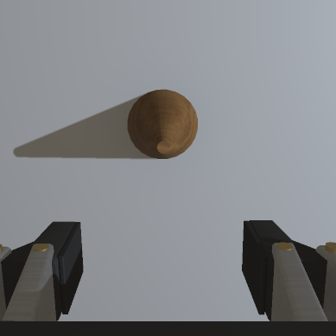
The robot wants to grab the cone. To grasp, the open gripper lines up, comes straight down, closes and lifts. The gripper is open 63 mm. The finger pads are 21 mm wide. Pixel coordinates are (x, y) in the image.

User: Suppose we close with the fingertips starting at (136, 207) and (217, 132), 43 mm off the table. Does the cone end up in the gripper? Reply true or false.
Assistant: false
